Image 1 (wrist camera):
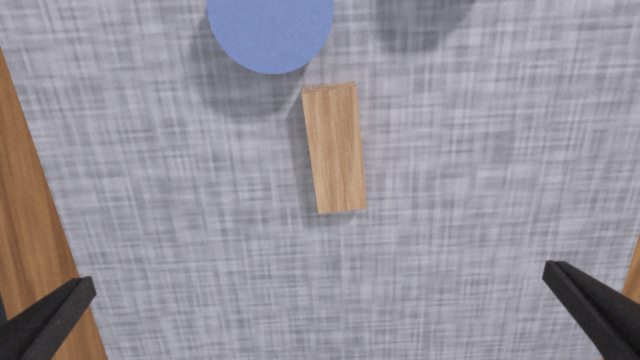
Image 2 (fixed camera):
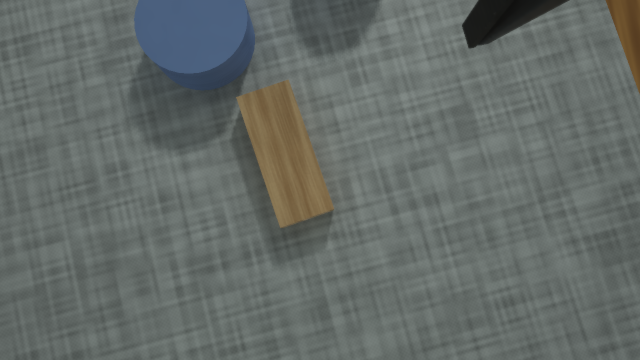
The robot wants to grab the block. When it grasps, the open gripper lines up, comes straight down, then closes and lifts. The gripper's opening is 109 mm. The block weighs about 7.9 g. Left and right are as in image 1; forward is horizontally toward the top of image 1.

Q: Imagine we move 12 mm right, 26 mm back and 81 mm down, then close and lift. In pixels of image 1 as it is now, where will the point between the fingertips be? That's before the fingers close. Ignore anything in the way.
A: (344, 211)

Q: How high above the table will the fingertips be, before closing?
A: 11 mm

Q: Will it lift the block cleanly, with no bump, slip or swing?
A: No.

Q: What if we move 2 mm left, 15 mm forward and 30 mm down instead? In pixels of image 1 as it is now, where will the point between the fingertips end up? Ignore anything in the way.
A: (309, 172)
